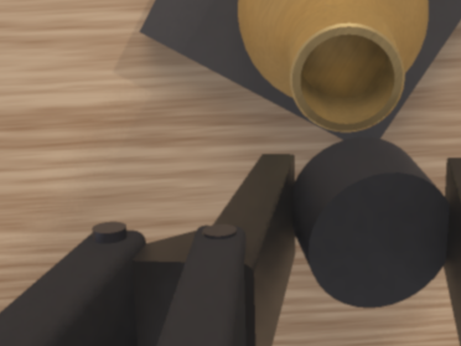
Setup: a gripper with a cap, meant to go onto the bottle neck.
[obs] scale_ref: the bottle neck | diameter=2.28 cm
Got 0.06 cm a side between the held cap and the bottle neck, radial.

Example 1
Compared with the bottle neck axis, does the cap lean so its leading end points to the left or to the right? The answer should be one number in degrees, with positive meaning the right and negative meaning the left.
-12
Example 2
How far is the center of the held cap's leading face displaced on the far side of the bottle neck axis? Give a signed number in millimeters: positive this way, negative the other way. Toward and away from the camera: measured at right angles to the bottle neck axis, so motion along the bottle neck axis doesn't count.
24.4
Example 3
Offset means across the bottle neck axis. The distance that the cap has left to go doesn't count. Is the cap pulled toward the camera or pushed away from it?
pushed
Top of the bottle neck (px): [347, 80]
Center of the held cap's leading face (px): [356, 201]
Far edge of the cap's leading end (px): [367, 258]
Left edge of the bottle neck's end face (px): [293, 90]
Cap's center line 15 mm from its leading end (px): [378, 235]
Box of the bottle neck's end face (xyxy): [292, 26, 402, 130]
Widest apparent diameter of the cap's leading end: 139 px
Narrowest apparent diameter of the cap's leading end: 118 px
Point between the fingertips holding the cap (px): [369, 208]
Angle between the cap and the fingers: 20°
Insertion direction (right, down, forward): [-0.06, -0.46, 0.89]
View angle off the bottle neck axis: 21°
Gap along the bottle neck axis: 5.1 mm
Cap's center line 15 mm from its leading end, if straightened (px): [362, 239]
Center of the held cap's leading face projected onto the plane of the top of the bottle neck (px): [354, 189]
